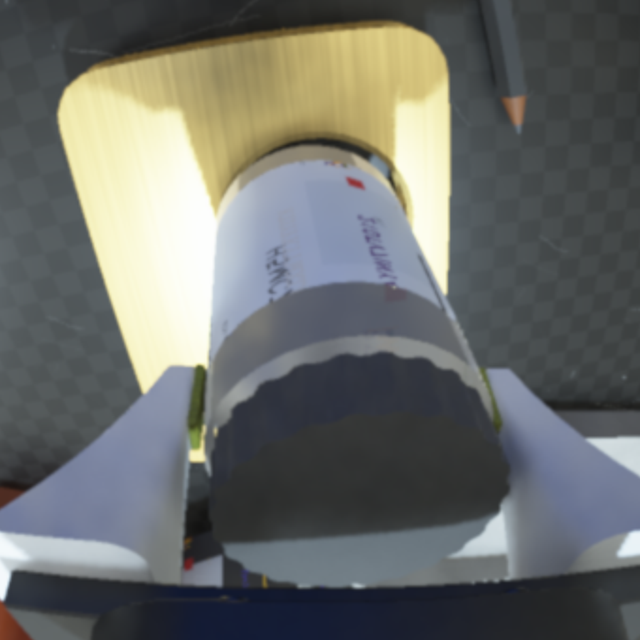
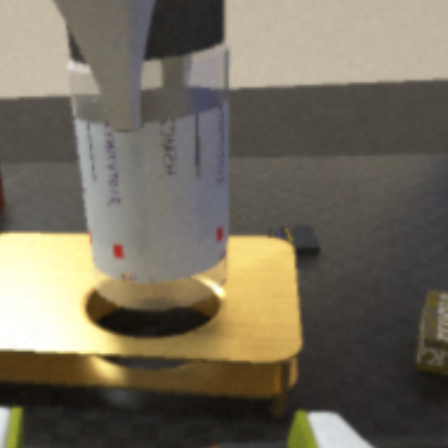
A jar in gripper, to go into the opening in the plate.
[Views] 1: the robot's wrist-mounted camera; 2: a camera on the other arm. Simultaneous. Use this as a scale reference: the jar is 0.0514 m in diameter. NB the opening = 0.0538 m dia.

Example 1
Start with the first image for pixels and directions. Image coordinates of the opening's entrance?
[317, 226]

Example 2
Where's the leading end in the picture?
[308, 230]

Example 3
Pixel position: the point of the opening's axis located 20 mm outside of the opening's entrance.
[325, 260]

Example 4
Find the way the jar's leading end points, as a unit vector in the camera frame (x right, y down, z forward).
[-0.06, -0.65, 0.75]

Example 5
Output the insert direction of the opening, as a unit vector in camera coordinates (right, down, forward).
[-0.06, -0.62, 0.78]

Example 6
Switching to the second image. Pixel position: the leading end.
[160, 281]

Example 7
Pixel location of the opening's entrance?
[152, 301]

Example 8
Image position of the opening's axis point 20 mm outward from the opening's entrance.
[151, 254]

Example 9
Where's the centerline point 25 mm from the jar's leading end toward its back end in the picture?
[157, 219]

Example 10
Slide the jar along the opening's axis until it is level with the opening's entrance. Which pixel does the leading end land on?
[161, 298]

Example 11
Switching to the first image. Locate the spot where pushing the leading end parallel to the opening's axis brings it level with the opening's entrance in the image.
[306, 218]

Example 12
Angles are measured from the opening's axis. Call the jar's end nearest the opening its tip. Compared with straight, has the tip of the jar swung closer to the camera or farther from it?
closer

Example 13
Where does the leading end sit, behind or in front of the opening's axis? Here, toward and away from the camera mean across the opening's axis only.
In front

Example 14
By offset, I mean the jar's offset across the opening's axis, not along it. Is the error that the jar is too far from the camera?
No

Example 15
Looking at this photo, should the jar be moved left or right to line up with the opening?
It should be moved right.

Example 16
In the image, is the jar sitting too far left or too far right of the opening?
Left
